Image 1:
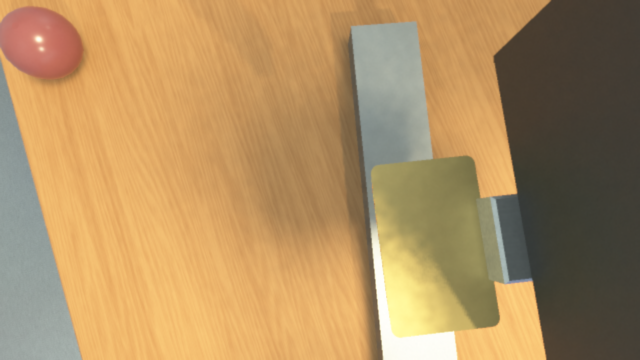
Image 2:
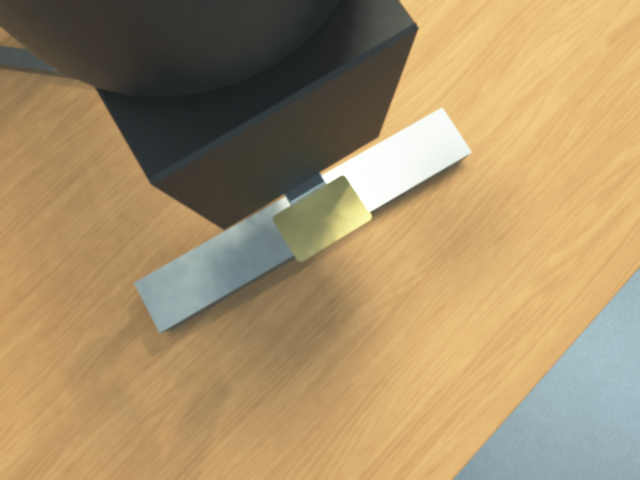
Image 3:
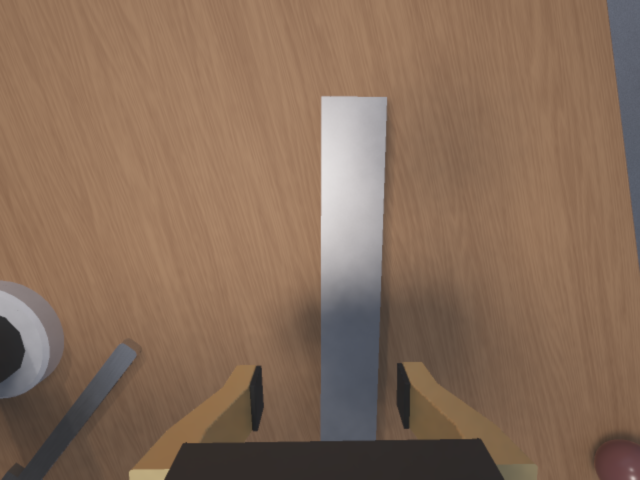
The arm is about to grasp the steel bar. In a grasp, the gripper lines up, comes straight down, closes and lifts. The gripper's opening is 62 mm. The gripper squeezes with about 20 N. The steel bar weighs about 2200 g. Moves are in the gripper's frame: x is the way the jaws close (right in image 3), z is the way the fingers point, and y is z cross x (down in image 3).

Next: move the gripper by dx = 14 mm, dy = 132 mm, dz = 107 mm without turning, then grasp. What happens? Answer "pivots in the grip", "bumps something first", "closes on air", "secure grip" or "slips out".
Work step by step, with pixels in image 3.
Open fingertips: (310, 462) and (388, 461)
Their height above the table: 17 mm
Way in: clear.
The fingers overlap it by 7 mm from their tips.
Width at the pads: 42 mm
Once gripped, the pads press on it head-on.
Weight: about 2200 g
Center of mass: (349, 292), 134 mm horizontally from the middle of where it's gripped
That's more twist than the pads can resist.
Answer: pivots in the grip
